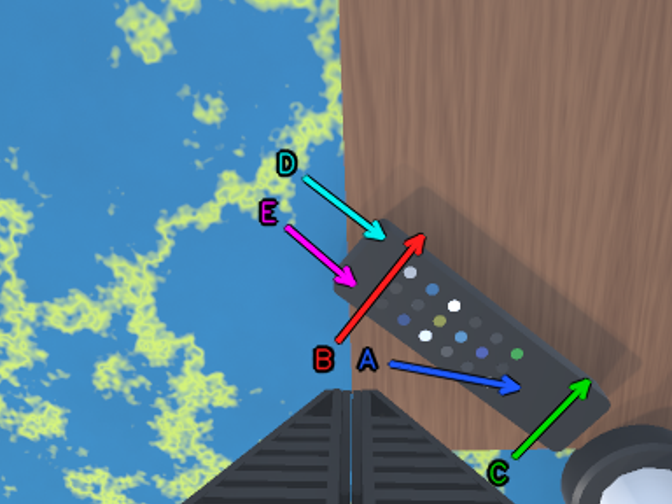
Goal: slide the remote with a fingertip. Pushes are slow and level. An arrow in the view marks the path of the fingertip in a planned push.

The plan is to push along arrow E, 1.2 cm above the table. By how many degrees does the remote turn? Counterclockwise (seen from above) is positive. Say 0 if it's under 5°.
0
